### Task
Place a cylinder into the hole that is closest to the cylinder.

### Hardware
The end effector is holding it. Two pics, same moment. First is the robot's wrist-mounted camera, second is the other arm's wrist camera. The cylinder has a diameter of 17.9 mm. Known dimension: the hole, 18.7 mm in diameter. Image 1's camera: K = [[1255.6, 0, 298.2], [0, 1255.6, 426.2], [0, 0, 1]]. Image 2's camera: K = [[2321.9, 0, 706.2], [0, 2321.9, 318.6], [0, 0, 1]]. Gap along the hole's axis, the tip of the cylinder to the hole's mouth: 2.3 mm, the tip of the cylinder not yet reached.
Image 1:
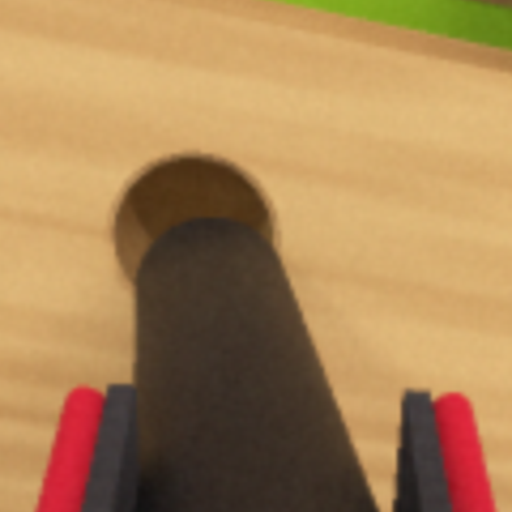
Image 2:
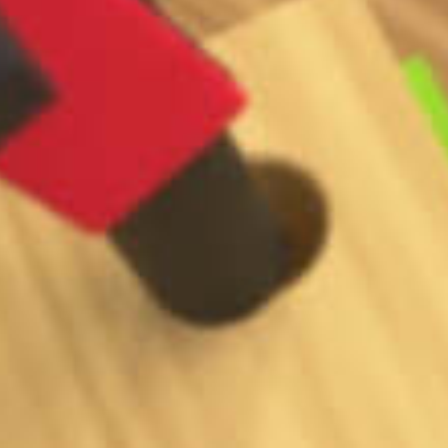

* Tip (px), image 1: [211, 292]
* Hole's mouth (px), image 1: [193, 240]
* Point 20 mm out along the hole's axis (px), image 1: [189, 290]
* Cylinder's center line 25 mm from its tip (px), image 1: [225, 366]
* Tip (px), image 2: [216, 257]
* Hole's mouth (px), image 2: [250, 226]
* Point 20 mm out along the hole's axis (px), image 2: [206, 157]
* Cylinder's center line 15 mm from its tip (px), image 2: [186, 213]
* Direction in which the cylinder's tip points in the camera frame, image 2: [0.03, 0.31, 0.95]
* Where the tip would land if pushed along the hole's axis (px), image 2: [221, 265]
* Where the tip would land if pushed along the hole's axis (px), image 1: [211, 286]

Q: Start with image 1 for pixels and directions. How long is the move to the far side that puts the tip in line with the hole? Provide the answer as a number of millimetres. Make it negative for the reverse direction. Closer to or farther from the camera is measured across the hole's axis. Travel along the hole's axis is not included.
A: -5.5

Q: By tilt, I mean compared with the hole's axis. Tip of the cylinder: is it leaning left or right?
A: Left.

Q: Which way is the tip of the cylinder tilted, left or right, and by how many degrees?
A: Left, 4 degrees

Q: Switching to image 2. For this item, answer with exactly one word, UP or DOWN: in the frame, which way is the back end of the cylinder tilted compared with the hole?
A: DOWN
